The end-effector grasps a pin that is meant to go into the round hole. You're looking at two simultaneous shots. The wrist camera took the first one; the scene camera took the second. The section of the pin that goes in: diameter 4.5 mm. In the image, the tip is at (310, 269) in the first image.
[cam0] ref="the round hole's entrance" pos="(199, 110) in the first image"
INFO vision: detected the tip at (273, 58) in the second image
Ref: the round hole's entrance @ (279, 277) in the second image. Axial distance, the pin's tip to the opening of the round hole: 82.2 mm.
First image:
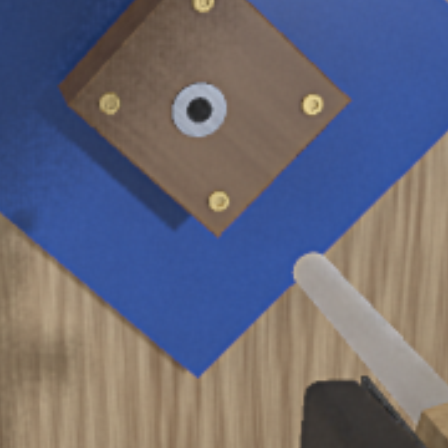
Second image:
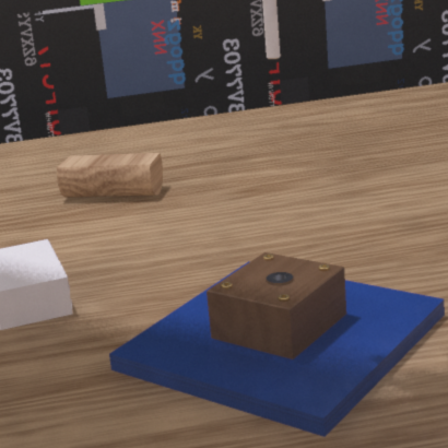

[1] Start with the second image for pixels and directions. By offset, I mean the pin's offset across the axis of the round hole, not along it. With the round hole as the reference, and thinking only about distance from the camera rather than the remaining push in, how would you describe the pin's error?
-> Closer to the camera than the target
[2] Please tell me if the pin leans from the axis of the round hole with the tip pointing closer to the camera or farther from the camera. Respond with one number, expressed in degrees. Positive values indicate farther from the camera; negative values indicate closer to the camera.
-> 0.0
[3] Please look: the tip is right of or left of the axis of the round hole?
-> right
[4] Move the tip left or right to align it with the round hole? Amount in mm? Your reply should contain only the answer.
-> 3.5 mm left
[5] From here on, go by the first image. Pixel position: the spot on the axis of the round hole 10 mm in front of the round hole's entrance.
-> (210, 121)
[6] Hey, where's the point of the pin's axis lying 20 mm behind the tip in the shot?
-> (364, 329)
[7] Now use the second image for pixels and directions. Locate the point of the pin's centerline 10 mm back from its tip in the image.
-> (271, 28)
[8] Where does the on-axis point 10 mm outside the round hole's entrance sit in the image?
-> (277, 252)
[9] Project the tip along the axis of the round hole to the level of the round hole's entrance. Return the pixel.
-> (289, 279)
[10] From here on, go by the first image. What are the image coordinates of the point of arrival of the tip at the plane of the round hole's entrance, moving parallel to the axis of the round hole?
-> (182, 126)
